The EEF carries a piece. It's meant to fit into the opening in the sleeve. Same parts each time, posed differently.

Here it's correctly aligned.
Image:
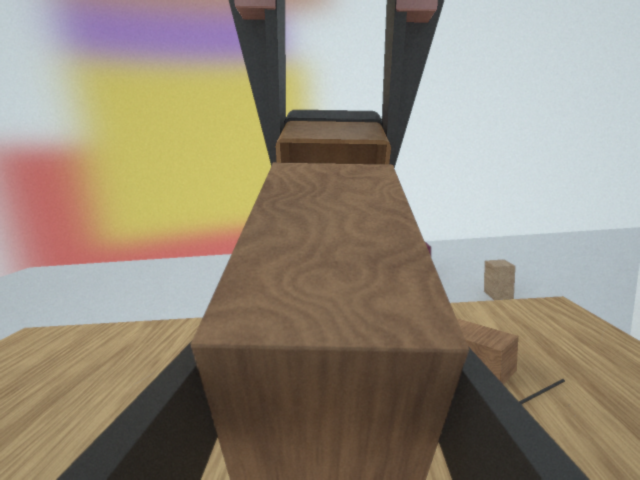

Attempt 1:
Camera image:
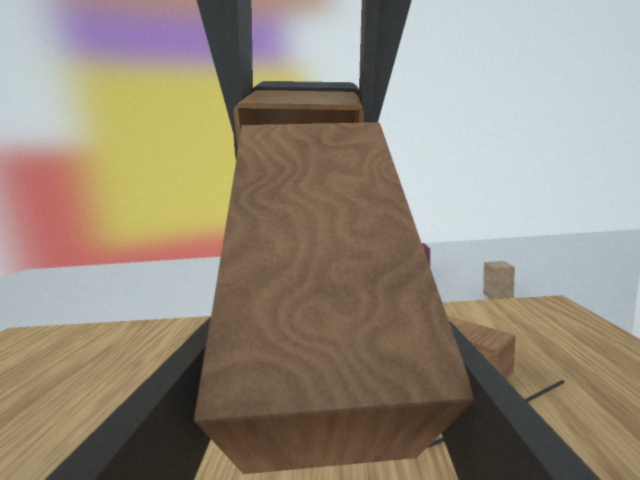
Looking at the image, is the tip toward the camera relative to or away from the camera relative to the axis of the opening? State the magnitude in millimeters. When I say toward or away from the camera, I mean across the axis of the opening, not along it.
Toward, 2.7 mm
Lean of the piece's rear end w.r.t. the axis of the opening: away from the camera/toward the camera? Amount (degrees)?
Away, 15°

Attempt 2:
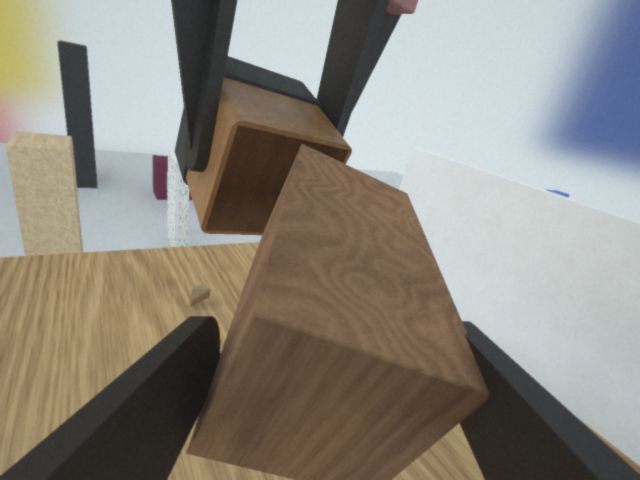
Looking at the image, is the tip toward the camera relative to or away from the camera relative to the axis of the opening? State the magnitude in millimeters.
Away, 14.6 mm
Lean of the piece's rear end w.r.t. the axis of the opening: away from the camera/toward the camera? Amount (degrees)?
Toward, 27°
